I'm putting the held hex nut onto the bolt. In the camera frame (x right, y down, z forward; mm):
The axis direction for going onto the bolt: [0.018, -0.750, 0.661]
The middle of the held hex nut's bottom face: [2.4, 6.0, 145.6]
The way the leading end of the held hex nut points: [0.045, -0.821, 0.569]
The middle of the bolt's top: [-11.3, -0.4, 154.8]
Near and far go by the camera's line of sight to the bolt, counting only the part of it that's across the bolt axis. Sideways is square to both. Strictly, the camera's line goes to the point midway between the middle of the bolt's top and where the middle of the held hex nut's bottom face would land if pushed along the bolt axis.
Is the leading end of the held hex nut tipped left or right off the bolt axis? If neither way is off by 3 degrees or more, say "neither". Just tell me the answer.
neither
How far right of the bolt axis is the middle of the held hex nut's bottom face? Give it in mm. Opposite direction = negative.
14
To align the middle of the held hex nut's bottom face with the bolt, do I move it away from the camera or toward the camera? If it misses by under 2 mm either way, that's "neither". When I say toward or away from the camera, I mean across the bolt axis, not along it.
Away
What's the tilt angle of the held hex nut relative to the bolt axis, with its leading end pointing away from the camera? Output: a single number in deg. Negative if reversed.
-7
